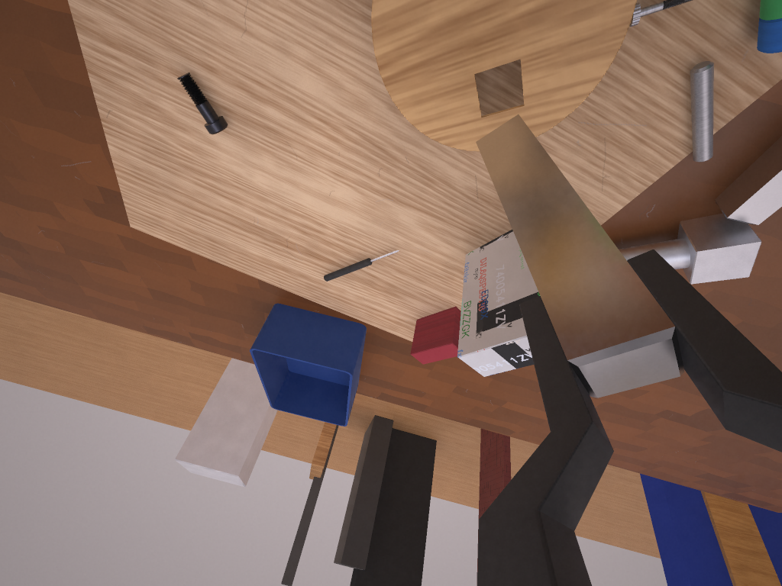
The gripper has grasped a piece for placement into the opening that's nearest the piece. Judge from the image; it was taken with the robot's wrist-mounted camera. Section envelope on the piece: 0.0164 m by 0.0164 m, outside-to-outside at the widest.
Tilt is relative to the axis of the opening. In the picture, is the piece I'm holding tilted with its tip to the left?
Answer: Yes

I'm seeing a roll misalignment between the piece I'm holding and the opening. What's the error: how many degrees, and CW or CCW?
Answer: 16° CCW

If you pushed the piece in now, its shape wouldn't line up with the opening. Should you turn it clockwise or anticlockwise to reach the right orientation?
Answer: Turn it clockwise.

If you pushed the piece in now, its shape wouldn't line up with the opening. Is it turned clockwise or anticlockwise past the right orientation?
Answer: It's turned anticlockwise past it.

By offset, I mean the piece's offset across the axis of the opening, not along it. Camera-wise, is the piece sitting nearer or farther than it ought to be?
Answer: farther

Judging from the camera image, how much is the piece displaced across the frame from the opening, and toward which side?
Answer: 1.3 mm toward the right

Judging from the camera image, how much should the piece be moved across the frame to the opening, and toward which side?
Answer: 1.3 mm toward the left
